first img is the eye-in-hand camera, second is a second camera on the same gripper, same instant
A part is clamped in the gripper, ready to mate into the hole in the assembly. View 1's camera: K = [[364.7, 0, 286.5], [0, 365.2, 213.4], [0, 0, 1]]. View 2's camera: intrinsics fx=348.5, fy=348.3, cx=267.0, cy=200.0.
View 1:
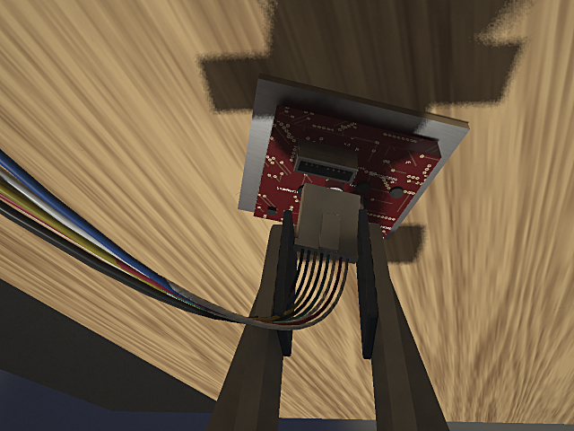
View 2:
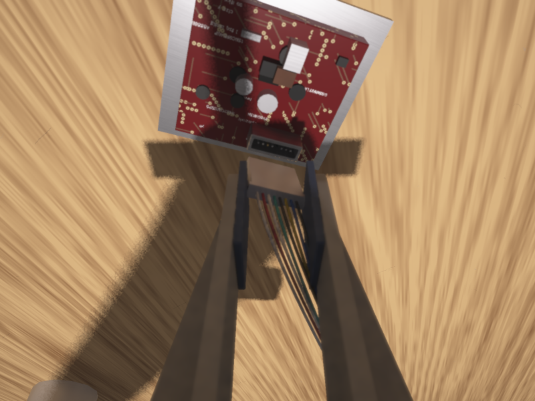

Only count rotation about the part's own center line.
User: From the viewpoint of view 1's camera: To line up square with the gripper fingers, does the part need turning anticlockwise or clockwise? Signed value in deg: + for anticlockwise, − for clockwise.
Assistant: 18
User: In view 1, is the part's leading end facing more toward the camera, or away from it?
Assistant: away
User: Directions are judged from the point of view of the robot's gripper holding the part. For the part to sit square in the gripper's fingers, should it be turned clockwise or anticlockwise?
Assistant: anticlockwise
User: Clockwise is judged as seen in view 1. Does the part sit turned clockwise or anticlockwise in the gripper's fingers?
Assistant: clockwise
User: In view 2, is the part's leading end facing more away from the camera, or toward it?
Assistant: away
